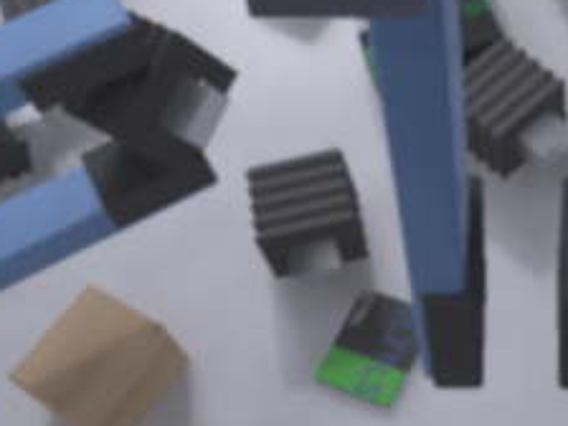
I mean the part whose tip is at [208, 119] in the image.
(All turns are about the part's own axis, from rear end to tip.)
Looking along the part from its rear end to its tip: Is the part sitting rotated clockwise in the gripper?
yes
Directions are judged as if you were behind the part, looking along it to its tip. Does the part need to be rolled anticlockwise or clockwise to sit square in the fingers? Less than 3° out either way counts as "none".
anticlockwise
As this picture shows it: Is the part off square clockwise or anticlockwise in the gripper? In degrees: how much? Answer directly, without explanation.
anticlockwise, 28°
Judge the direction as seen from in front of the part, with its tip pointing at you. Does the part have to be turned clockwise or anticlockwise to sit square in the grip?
clockwise
